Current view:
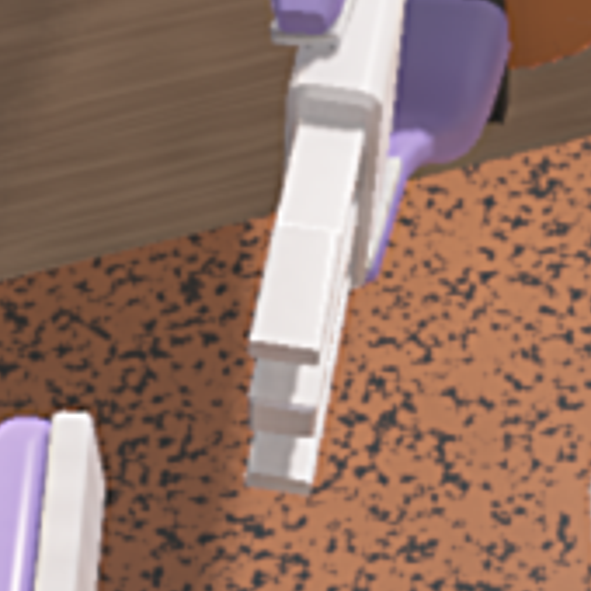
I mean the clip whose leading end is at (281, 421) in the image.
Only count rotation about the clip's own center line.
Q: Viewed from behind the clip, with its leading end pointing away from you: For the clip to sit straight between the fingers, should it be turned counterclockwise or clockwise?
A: Clockwise
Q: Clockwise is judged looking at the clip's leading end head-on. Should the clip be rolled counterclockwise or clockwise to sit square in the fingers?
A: Counterclockwise
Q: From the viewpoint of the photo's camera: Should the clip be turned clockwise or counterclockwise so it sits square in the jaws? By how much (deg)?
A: 10° counterclockwise
